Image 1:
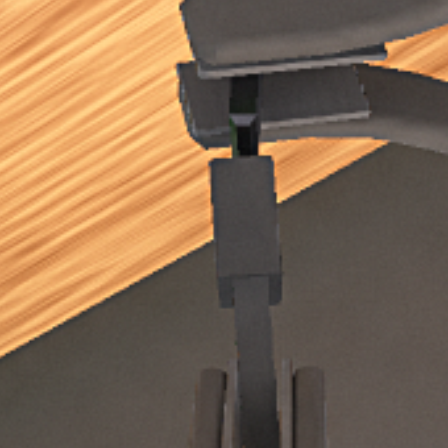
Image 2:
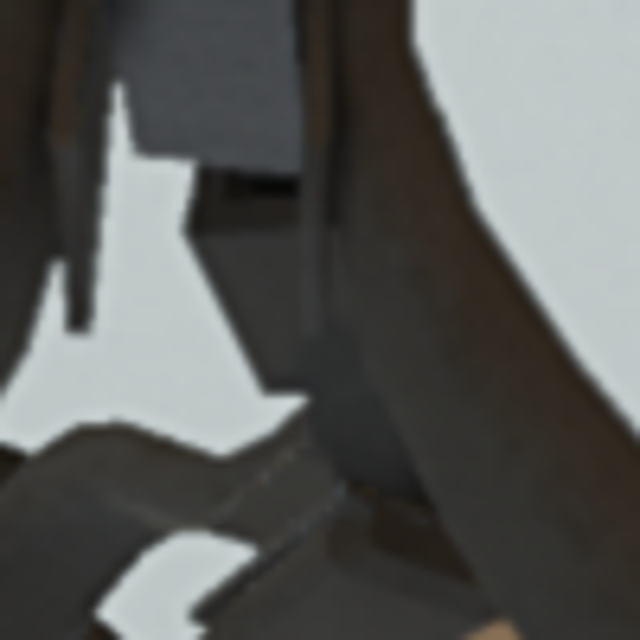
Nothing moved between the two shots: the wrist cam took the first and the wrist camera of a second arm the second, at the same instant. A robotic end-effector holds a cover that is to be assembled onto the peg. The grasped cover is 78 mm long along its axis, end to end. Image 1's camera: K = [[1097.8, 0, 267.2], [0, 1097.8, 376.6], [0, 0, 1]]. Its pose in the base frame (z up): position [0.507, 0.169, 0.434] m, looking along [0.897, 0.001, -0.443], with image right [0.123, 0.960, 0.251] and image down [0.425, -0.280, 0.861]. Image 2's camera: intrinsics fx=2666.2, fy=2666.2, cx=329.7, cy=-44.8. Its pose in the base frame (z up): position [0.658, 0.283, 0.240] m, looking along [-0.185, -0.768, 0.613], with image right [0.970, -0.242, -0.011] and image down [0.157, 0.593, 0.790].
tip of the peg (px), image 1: [244, 143]
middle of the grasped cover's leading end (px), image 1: [241, 178]
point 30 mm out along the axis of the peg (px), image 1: [233, 339]
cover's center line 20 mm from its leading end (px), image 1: [252, 316]
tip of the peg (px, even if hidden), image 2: [225, 146]
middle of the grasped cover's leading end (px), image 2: [311, 167]
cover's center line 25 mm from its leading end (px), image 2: [414, 410]
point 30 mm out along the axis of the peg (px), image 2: [258, 388]
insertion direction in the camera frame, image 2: [-0.04, -0.59, -0.81]
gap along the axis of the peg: 2.1 mm
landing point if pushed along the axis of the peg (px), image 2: [309, 148]
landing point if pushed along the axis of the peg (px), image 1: [242, 165]
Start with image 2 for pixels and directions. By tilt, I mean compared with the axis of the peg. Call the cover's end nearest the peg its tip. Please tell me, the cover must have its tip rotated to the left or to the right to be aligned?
To the right.
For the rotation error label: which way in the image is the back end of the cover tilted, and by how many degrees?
Right, 12°
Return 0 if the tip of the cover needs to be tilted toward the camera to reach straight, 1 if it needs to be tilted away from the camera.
0
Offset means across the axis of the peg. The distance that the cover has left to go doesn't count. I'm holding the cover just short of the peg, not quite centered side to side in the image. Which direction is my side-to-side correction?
Leftward.
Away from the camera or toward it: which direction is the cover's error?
Toward the camera.
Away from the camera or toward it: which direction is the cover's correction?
Away from the camera.
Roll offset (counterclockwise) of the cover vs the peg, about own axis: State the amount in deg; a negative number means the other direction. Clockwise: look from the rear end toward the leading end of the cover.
-1
